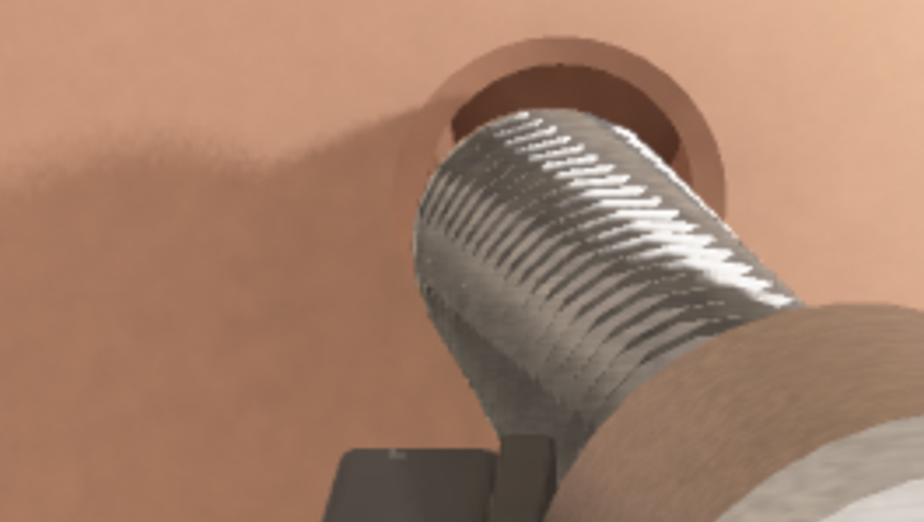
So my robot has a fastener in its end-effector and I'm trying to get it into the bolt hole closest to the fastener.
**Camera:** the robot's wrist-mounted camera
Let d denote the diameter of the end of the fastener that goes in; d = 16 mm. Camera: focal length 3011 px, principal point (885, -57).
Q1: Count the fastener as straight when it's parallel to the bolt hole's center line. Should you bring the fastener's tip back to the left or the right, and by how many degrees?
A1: The right, 11.8°
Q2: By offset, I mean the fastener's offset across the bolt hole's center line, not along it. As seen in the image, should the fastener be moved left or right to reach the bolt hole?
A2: Right
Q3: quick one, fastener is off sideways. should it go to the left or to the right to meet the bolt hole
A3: to the right
